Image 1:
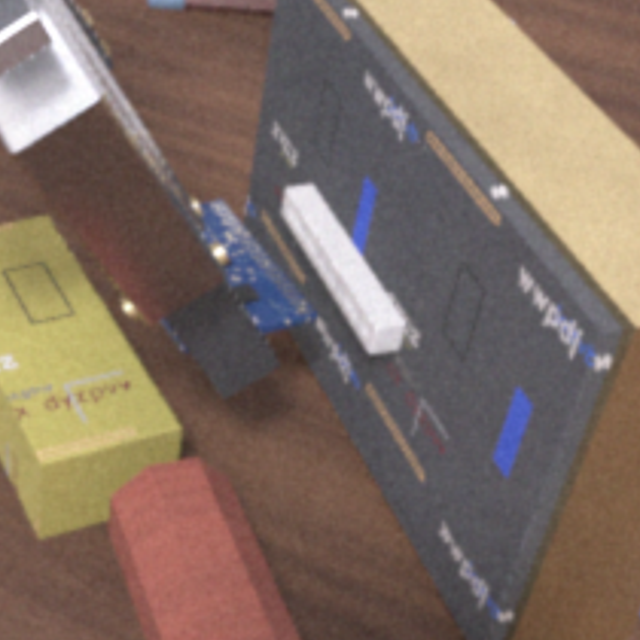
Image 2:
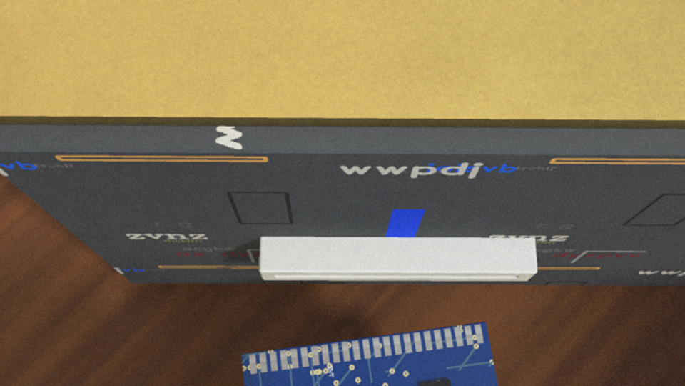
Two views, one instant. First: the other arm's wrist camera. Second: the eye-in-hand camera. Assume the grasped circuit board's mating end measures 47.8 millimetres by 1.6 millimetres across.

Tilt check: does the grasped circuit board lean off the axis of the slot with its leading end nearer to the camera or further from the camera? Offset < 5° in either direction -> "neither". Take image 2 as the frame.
neither
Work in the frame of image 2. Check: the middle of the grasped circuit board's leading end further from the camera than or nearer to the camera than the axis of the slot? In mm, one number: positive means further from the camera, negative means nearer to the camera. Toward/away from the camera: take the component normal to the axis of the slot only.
-0.4
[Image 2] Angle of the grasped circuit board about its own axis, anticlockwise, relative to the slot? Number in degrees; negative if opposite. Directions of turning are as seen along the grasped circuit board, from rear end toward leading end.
1
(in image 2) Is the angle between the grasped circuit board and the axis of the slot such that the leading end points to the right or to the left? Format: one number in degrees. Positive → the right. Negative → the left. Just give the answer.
-8
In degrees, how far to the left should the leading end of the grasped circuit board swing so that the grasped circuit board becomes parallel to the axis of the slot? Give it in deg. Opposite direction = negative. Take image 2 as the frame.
-8
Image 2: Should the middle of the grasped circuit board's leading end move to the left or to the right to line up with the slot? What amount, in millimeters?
6.6 mm right
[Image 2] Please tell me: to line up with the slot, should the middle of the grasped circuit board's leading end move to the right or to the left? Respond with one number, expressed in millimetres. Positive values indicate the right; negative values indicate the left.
6.6
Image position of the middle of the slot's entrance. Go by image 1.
(325, 266)
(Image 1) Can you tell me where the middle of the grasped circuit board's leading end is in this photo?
(267, 256)
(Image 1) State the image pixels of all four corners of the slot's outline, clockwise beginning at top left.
(288, 204), (367, 328), (366, 335), (287, 211)
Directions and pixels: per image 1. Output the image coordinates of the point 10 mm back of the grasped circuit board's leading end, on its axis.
(229, 265)
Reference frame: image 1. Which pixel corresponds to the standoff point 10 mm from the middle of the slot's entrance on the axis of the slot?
(286, 272)
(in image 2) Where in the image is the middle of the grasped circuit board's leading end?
(364, 338)
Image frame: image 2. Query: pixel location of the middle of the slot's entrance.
(397, 276)
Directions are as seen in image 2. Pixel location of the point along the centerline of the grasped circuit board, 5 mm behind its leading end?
(367, 364)
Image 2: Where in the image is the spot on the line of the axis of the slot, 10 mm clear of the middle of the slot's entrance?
(398, 327)
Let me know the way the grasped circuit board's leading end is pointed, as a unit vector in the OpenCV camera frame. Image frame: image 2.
[-0.13, -0.94, 0.30]
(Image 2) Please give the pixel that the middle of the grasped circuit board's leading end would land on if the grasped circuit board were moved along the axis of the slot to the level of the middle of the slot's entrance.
(363, 276)
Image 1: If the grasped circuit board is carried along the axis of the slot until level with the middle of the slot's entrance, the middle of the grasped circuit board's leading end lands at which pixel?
(314, 249)
